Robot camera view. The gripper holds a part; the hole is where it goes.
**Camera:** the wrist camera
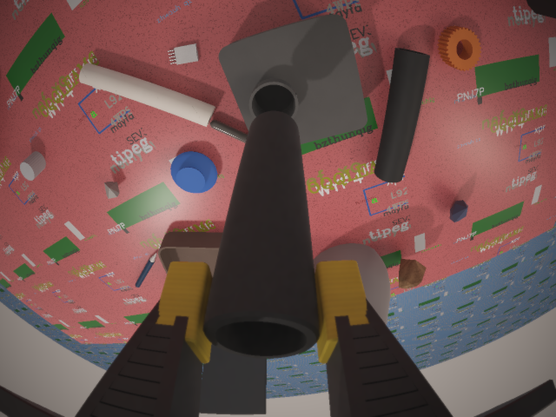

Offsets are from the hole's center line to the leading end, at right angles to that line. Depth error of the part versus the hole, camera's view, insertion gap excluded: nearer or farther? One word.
farther
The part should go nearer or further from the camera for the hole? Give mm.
Nearer, 7.0 mm.
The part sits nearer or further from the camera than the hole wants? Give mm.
Further, 7.0 mm.
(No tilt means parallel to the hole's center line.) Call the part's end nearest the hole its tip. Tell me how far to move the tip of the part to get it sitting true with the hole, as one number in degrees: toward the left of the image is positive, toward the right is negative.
2°
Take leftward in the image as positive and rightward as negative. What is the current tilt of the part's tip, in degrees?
-2°
